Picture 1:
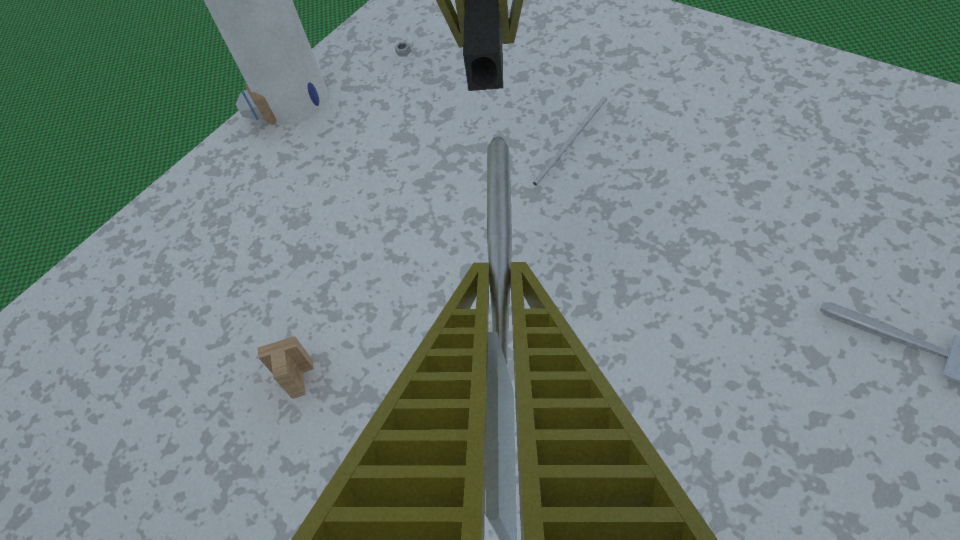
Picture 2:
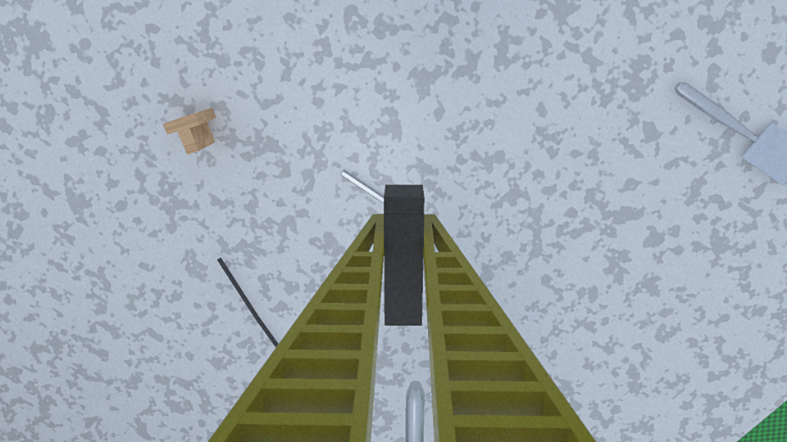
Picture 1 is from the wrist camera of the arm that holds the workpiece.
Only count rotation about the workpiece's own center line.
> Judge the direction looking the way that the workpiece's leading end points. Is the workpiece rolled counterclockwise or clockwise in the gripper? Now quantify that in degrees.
counterclockwise, 7°
